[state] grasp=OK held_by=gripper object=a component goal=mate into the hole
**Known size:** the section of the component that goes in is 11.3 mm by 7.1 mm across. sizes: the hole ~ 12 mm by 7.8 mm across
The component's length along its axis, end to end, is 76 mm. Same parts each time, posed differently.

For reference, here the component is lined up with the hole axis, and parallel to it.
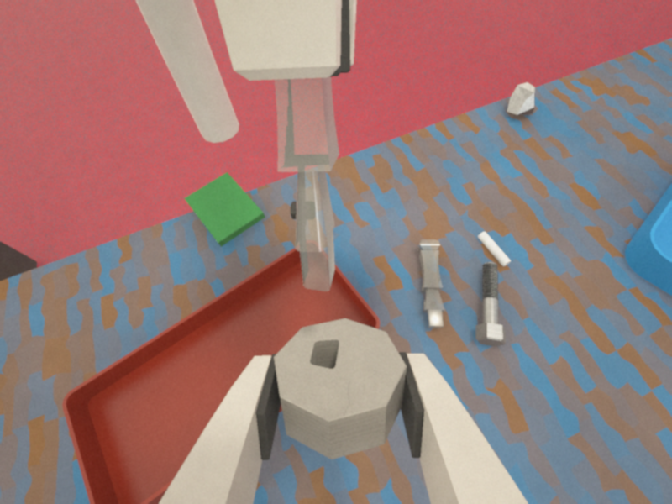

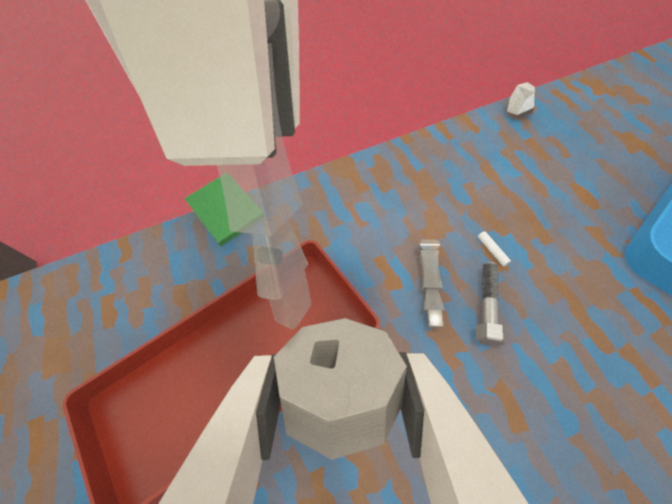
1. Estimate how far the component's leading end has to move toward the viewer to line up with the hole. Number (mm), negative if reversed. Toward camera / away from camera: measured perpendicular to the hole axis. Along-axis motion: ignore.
2.0
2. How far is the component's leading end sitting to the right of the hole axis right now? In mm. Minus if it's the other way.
-8.1
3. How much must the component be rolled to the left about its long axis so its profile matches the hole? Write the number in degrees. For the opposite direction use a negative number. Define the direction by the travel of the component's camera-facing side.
-16

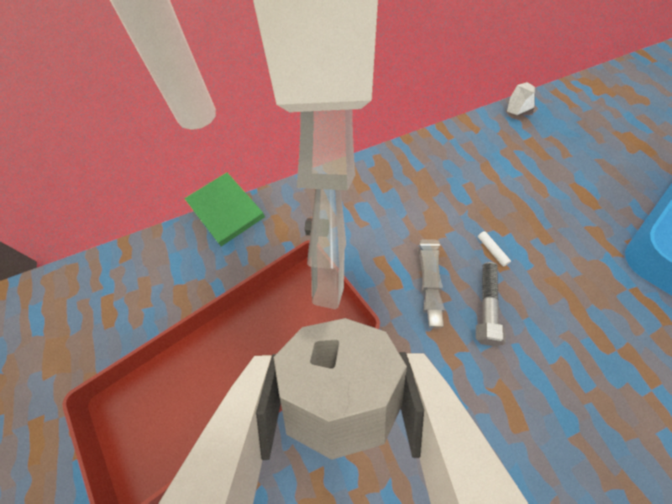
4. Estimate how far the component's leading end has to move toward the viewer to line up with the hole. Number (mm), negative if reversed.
-1.9
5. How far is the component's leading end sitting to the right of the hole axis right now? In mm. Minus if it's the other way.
2.0
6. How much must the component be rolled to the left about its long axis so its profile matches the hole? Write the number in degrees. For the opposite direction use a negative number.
-2

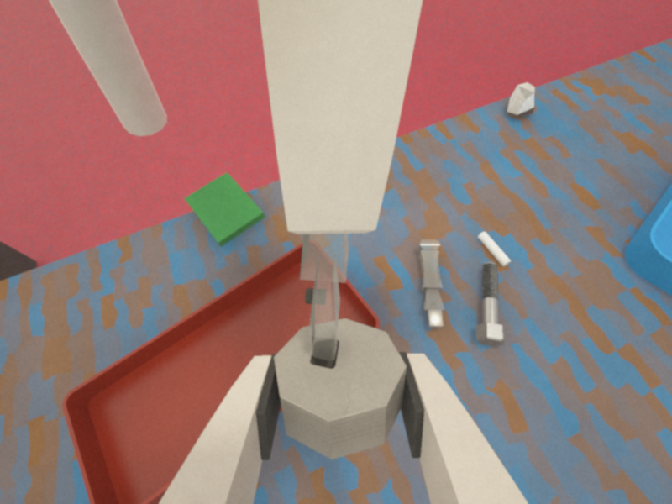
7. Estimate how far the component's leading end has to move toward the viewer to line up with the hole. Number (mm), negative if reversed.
2.0
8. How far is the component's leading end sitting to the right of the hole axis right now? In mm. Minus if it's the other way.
0.1
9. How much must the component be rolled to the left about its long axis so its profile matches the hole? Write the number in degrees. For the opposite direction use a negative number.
3

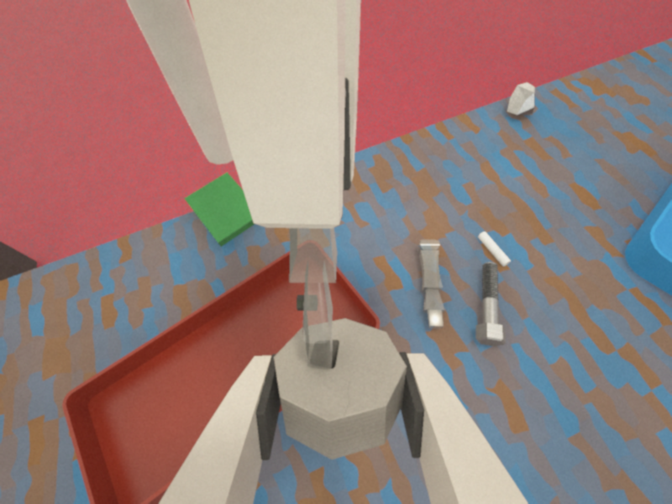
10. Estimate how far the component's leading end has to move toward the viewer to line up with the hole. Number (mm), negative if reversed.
-1.3
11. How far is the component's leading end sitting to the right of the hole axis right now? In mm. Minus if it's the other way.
-1.4
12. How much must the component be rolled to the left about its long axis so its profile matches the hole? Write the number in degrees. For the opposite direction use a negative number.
6

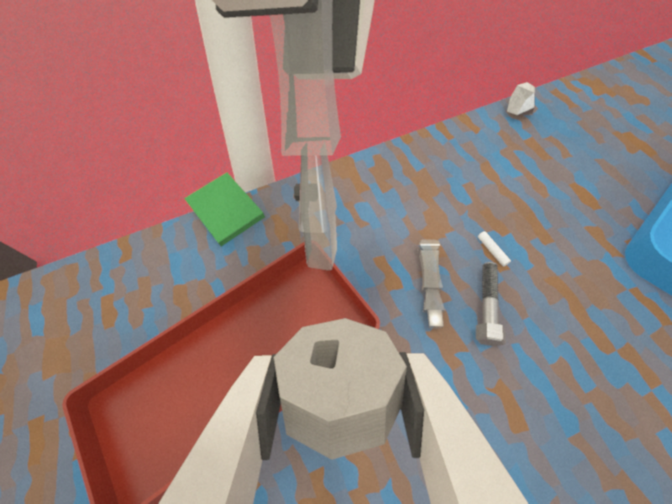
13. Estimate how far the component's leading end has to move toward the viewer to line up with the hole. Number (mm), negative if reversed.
6.1
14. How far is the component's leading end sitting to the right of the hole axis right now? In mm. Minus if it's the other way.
1.2
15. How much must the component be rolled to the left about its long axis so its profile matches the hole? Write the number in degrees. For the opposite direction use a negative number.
0

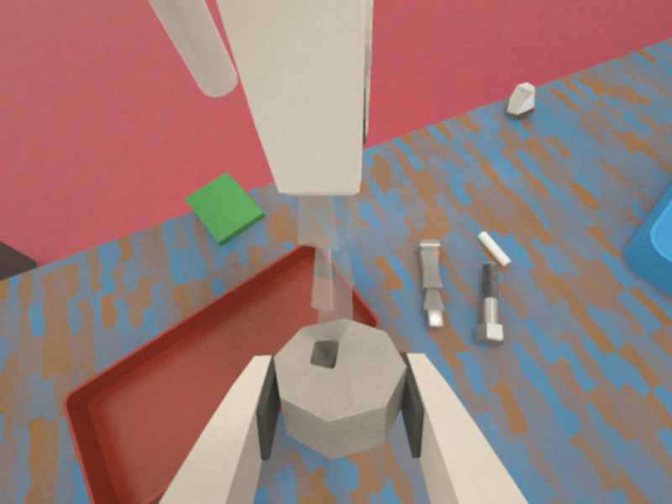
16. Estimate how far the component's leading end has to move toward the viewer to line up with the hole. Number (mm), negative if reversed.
3.4
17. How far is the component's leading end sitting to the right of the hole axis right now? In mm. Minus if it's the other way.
3.7
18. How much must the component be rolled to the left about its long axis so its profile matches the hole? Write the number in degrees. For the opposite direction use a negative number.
-18

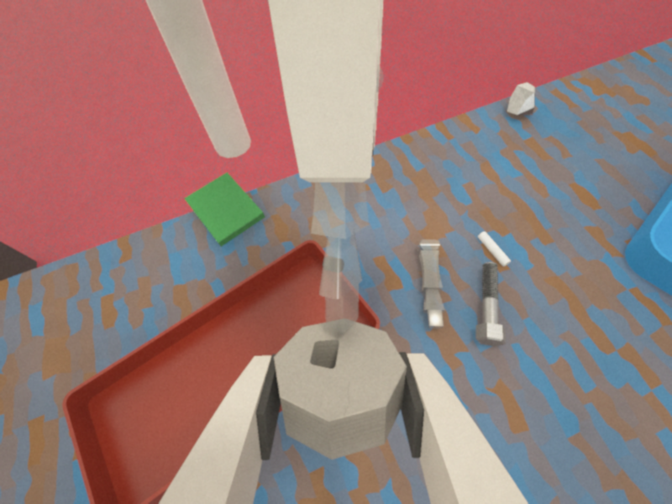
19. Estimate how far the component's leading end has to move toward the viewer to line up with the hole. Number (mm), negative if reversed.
9.2
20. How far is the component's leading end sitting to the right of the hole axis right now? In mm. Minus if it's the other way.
5.7
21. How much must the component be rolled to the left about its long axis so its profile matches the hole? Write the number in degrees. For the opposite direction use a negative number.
-22
